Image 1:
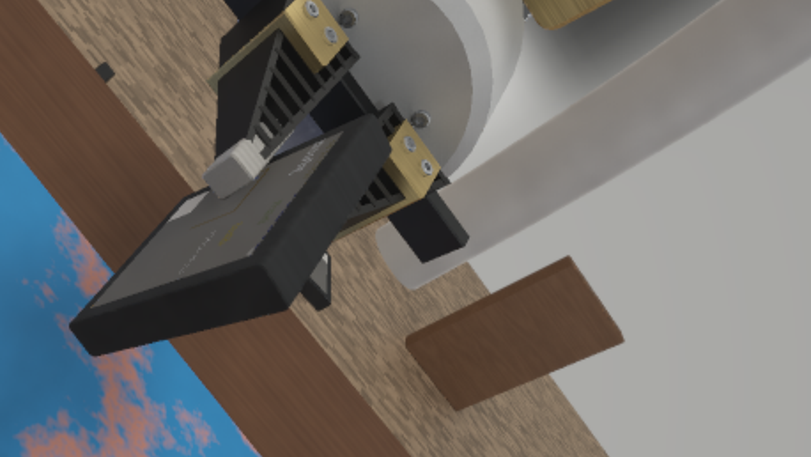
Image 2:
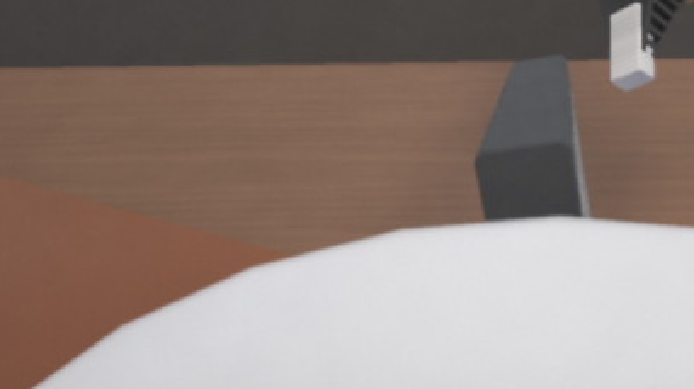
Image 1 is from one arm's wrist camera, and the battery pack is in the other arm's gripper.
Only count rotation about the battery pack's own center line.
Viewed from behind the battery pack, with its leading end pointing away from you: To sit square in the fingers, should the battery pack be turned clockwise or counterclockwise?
Clockwise

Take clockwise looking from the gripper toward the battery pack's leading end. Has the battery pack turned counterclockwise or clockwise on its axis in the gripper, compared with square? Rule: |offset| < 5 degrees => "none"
Counterclockwise

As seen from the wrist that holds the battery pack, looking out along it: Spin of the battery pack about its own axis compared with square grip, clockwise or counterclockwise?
Counterclockwise

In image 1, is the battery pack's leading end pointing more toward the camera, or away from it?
Toward

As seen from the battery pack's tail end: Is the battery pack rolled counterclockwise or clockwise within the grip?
Counterclockwise
